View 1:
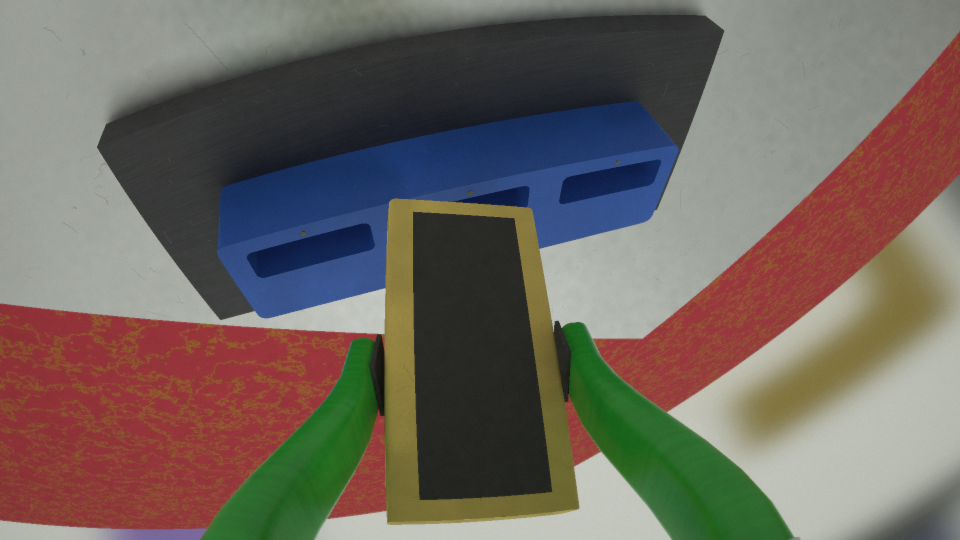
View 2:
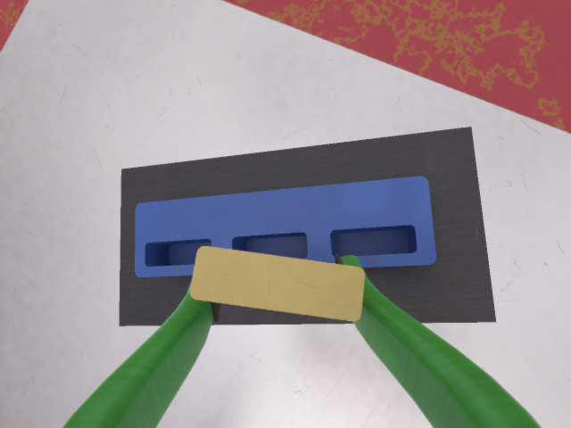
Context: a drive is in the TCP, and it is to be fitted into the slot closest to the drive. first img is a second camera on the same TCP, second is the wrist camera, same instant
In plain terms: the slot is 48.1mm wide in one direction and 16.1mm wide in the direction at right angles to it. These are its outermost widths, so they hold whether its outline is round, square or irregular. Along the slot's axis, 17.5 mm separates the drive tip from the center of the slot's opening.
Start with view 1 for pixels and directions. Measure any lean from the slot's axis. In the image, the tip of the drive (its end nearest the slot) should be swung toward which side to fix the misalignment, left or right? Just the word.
left
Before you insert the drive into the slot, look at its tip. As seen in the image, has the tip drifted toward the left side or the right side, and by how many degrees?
The right side, 14 degrees
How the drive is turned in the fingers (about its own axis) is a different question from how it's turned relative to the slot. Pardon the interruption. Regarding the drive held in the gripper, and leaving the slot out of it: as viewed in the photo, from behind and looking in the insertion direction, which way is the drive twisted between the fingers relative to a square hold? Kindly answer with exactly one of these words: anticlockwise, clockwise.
clockwise
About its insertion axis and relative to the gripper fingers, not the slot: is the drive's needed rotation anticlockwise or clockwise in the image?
anticlockwise
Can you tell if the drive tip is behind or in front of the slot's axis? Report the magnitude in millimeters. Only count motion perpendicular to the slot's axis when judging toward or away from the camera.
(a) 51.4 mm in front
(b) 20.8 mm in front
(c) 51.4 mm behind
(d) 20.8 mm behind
b
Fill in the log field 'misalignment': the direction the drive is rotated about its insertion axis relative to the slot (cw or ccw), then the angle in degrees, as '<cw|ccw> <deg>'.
cw 10
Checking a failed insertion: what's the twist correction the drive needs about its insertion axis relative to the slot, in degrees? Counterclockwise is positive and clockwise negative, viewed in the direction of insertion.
10°
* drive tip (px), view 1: [459, 217]
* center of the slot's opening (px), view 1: [470, 212]
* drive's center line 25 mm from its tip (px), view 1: [464, 282]
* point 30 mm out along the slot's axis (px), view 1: [495, 273]
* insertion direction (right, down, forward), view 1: [-0.31, -0.78, 0.54]
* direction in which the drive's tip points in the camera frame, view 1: [-0.08, -0.84, 0.53]
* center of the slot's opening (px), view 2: [268, 247]
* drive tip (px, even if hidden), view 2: [277, 280]
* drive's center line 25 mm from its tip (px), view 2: [278, 280]
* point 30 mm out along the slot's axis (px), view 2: [254, 245]
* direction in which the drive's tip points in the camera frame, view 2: [-0.02, 0.17, 0.99]
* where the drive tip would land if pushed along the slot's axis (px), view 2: [284, 278]
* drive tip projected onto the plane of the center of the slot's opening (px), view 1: [445, 181]
